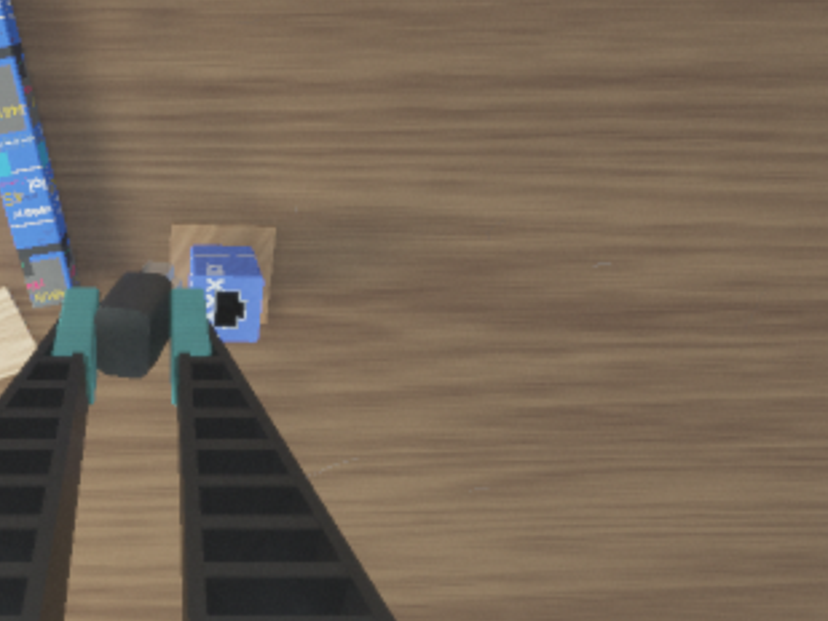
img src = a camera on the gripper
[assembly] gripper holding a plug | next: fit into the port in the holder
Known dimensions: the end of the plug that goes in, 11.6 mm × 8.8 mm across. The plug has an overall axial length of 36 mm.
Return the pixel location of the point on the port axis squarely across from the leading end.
[238, 374]
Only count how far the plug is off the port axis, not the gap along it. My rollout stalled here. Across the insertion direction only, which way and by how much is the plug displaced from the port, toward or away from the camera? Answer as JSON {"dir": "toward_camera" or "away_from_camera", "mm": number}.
{"dir": "toward_camera", "mm": 27.7}
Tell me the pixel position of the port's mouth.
[226, 309]
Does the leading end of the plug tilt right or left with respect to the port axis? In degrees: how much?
right, 12 degrees
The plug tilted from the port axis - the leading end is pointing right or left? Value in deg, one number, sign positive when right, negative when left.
12
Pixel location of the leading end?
[161, 283]
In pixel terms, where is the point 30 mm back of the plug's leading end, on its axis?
[129, 332]
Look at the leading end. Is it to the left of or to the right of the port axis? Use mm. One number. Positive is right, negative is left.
-17.6
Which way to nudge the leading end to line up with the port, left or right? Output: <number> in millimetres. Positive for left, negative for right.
-17.6
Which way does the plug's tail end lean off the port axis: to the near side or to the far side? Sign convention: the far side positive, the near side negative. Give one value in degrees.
-2
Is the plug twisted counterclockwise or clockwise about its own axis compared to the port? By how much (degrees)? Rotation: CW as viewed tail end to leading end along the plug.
counterclockwise, 1 degree
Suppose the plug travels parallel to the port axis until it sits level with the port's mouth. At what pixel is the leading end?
[162, 232]
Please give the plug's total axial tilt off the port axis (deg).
13 degrees
